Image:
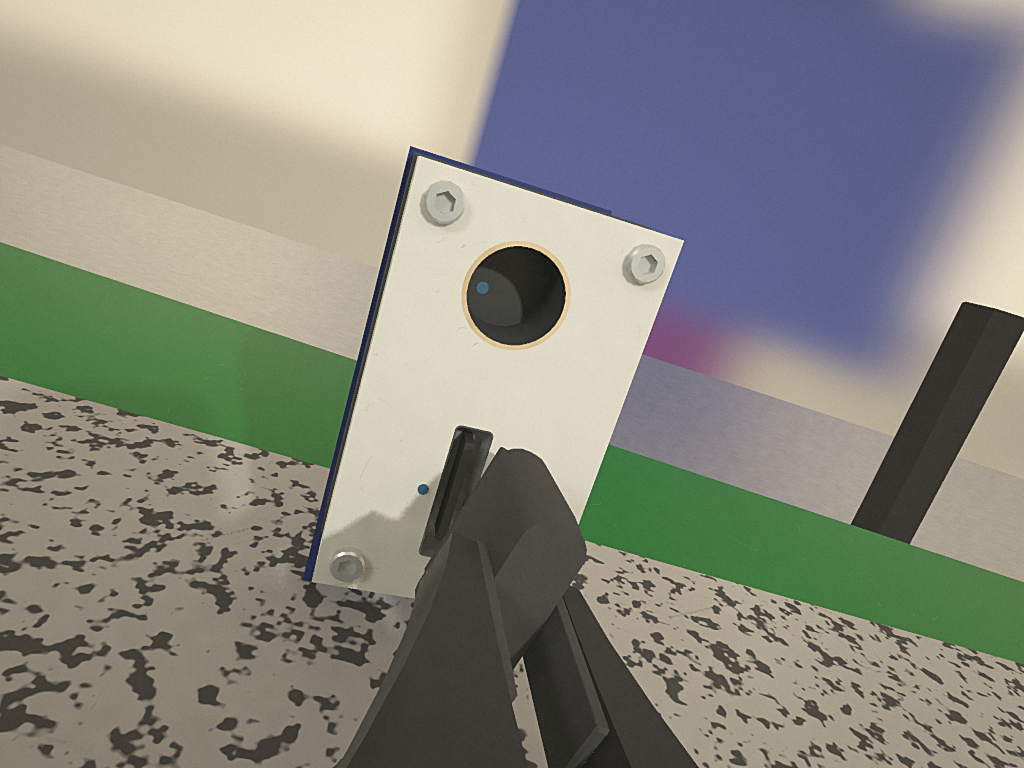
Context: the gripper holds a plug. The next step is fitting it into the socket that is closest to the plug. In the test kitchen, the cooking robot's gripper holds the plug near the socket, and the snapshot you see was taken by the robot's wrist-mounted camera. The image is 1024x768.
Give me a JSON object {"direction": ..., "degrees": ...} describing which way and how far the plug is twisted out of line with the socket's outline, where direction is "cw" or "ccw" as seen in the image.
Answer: {"direction": "cw", "degrees": 15}
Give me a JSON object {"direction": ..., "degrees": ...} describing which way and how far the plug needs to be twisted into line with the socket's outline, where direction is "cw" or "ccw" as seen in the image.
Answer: {"direction": "ccw", "degrees": 15}
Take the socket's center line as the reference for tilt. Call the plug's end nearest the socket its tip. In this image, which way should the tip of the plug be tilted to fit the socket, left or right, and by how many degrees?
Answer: Right, 2 degrees
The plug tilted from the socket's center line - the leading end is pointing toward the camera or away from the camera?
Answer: Away
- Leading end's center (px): (475, 515)
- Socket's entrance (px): (455, 495)
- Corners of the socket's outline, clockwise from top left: (458, 426), (492, 434), (452, 559), (419, 553)
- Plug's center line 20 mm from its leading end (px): (491, 578)
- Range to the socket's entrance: 12.3 cm
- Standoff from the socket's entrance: 8 mm
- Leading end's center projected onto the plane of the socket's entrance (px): (471, 492)
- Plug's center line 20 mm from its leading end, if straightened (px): (489, 585)
